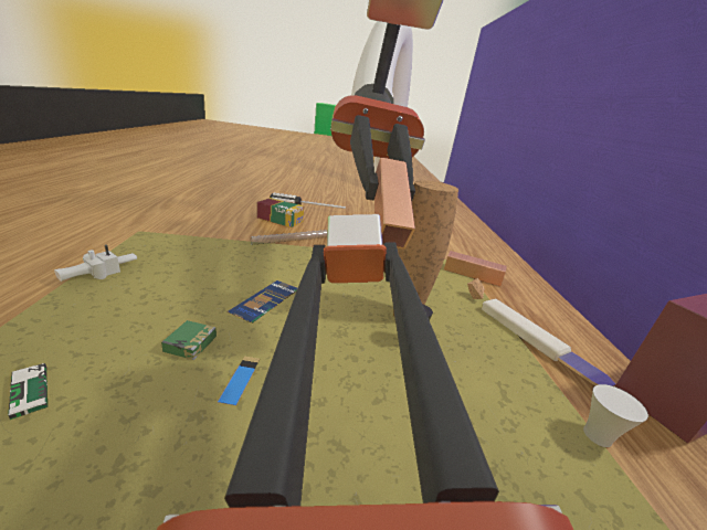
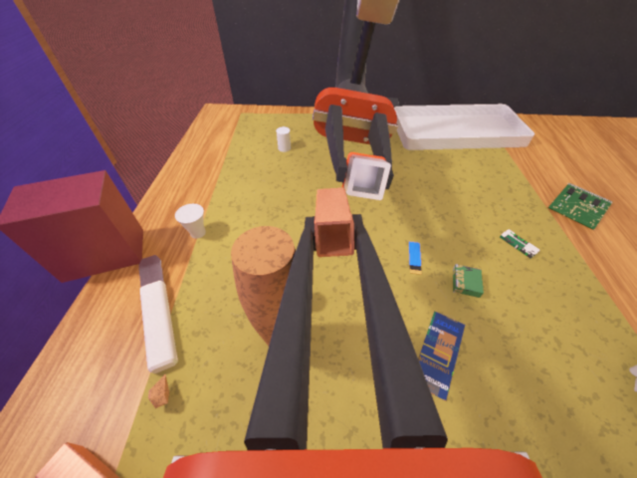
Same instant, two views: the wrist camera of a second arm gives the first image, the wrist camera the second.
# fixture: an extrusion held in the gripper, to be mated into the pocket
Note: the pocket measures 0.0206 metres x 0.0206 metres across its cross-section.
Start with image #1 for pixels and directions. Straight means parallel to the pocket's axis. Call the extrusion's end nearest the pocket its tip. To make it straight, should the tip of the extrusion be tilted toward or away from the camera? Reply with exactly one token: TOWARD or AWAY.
AWAY
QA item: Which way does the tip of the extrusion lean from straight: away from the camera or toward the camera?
The tip leans 1.9° toward the camera.
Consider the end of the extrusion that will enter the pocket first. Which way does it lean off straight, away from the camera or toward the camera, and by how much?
Toward the camera, 1.9°
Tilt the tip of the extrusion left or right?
Right
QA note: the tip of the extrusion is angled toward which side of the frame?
Left
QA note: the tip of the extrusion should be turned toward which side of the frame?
Right
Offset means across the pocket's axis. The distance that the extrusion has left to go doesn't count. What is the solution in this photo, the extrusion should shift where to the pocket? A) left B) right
A
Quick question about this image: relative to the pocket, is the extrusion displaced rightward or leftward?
It's displaced rightward.
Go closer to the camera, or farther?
Closer.
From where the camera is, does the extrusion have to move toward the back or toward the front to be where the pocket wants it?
front
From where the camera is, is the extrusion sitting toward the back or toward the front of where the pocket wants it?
back
